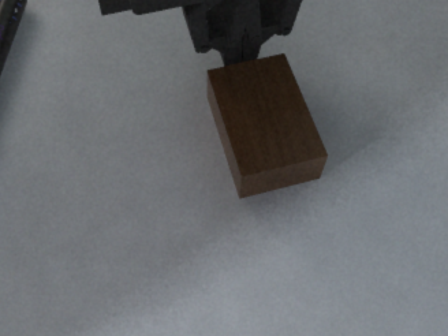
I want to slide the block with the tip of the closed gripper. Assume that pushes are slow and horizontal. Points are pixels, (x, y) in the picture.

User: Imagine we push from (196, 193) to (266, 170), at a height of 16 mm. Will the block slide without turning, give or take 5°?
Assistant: No
